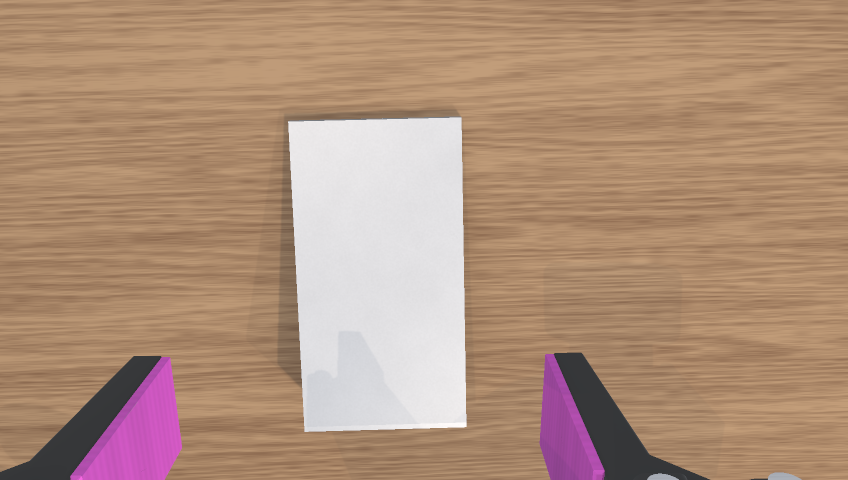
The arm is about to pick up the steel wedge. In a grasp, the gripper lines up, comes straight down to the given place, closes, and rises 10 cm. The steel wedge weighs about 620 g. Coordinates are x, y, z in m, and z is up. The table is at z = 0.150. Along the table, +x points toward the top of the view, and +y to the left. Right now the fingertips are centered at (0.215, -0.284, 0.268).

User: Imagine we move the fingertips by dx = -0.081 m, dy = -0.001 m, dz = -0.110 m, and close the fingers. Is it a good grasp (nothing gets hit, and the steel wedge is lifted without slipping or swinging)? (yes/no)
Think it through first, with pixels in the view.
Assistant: Open fingertips: (302, 430) and (478, 429)
Their height above the table: 0.009 m
Way in: clear.
The fingers overlap it by 0.013 m from their tips.
They only catch its edge, so the first finger pushes it aside.
Answer: no

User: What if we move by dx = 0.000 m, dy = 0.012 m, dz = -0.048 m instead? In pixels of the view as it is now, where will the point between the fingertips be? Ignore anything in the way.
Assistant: (328, 300)

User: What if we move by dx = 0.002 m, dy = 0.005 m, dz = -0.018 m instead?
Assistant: (341, 349)

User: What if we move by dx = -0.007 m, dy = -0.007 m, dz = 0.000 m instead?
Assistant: (399, 433)
